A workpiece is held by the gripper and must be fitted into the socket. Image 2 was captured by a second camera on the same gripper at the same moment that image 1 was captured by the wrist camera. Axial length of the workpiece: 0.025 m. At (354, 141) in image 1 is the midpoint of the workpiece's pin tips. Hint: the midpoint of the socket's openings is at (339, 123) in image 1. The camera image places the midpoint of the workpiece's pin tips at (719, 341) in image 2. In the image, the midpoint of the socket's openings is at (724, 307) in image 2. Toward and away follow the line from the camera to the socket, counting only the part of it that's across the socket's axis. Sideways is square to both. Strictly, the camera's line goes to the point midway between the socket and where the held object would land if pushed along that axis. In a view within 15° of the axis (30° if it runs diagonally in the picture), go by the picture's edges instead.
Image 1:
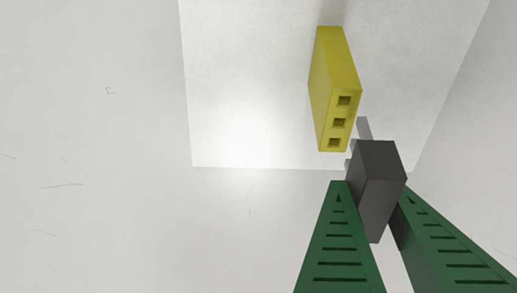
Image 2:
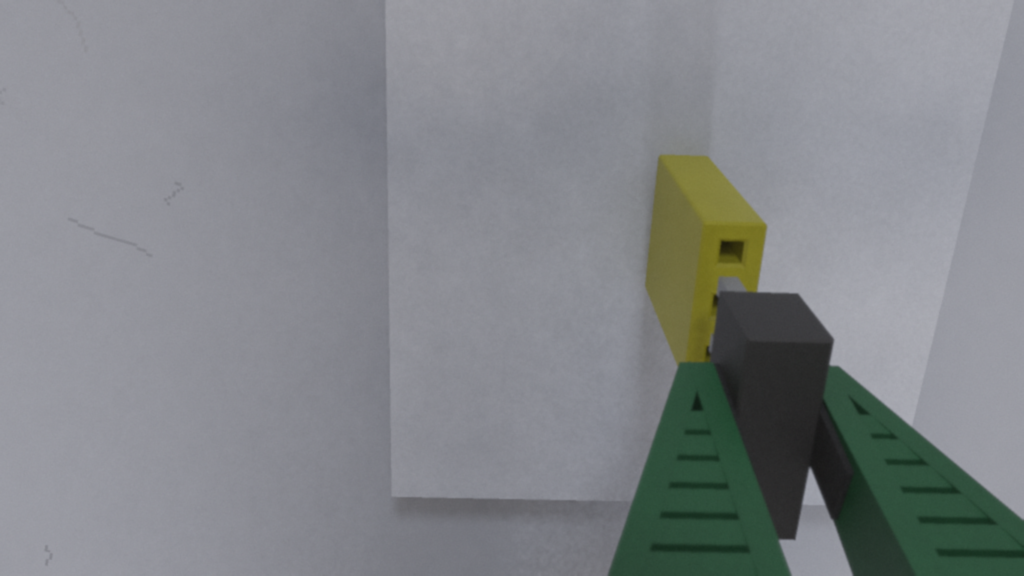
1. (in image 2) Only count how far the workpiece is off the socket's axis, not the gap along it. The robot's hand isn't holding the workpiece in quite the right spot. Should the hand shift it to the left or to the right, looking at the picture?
It should shift it to the right.
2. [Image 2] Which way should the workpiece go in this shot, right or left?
It should go right.
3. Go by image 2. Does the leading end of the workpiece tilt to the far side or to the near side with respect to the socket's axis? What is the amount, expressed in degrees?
0.0 deg
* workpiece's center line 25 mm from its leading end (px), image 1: (373, 214)
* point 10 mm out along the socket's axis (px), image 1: (344, 146)
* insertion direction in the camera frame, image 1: [-0.01, -0.70, 0.72]
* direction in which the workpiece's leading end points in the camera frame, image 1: [-0.01, -0.70, 0.72]
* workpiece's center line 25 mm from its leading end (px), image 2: (773, 444)
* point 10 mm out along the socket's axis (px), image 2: (742, 338)
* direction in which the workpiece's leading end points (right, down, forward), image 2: [-0.02, -0.39, 0.92]
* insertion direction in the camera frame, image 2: [-0.02, -0.39, 0.92]
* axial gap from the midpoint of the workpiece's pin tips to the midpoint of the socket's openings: 9 mm
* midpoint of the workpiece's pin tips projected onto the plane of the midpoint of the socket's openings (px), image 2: (704, 313)
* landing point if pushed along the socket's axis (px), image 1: (349, 120)
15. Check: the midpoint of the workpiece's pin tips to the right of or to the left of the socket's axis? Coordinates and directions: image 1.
right
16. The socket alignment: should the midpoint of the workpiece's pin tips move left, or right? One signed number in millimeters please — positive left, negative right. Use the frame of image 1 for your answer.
3
